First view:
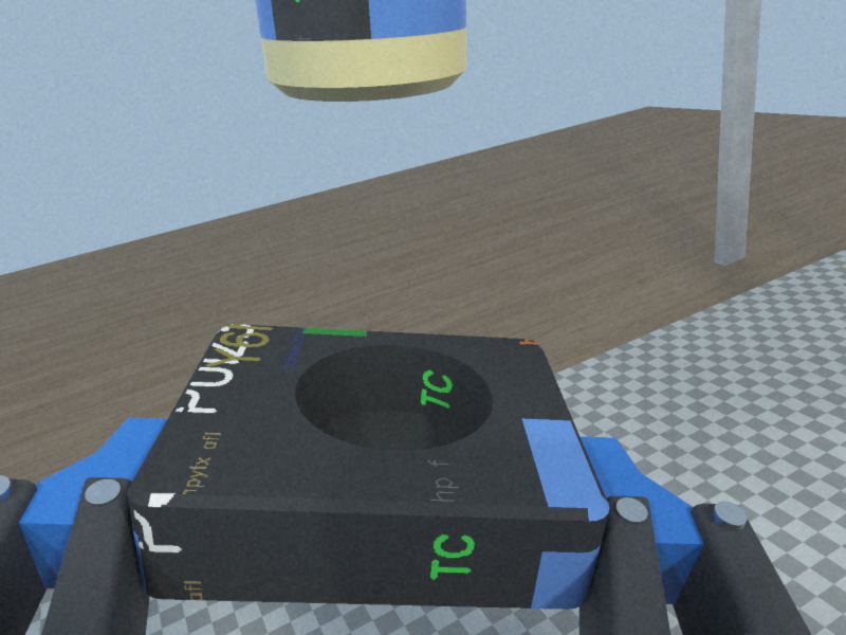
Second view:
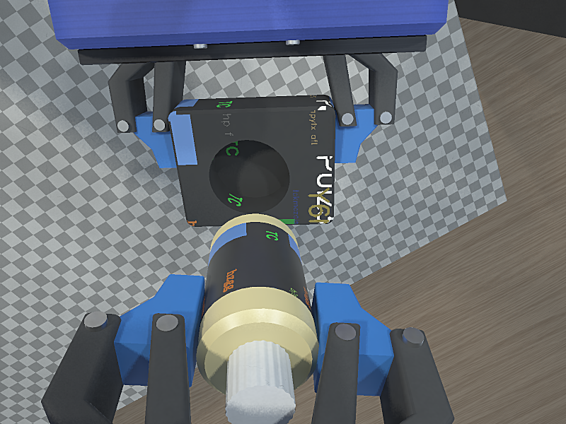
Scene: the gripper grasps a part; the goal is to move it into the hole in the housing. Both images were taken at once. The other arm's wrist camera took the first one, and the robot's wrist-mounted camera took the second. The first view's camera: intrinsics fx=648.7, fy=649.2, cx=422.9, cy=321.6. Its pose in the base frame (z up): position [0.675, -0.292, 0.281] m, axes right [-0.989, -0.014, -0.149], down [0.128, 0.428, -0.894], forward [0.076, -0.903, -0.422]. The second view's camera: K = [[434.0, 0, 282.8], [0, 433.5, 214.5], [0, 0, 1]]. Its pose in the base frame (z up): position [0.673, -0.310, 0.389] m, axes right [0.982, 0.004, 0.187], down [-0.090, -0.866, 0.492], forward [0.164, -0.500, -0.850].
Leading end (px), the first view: (368, 86)
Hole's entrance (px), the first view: (395, 390)
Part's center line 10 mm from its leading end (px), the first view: (362, 8)
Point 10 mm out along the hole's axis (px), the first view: (398, 338)
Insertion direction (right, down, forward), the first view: [-0.07, 0.90, 0.43]
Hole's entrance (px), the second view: (249, 178)
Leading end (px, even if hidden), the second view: (254, 249)
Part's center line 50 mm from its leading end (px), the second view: (259, 368)
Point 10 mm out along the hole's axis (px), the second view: (246, 189)
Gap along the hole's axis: 49 mm
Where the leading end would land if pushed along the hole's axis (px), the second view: (265, 183)
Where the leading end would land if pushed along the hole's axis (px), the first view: (358, 381)
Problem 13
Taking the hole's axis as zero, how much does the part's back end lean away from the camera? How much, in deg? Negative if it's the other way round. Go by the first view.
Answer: -3
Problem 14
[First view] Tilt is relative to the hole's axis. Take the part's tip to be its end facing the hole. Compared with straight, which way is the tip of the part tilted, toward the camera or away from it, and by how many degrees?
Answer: Away from the camera, 3°
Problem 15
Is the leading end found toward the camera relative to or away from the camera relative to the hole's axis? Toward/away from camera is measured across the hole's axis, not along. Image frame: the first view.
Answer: Away
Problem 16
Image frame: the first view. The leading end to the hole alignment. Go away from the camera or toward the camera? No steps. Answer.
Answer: Toward
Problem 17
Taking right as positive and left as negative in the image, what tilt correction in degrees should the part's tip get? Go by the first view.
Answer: -7°
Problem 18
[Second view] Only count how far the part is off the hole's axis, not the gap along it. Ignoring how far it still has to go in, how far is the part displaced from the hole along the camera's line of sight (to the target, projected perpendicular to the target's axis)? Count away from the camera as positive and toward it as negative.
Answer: +1 mm
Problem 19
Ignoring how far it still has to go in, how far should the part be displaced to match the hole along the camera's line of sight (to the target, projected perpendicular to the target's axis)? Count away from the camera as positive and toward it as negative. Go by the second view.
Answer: -1 mm
